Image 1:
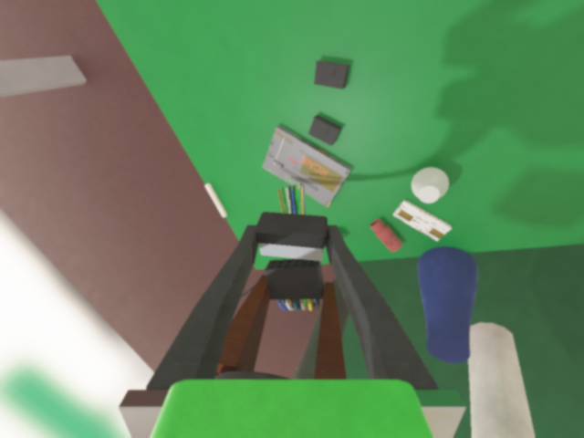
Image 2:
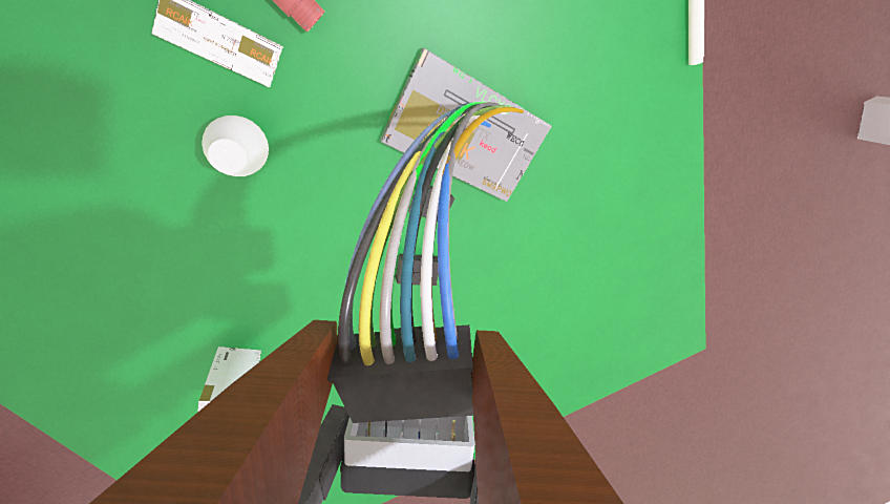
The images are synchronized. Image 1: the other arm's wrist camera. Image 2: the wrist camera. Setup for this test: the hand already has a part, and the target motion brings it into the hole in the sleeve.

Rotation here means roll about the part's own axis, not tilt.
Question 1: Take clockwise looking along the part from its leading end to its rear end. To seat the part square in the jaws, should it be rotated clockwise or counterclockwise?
counterclockwise
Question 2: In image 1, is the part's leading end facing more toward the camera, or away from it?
toward
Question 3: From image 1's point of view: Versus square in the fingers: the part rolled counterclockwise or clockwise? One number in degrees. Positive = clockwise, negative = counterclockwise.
2
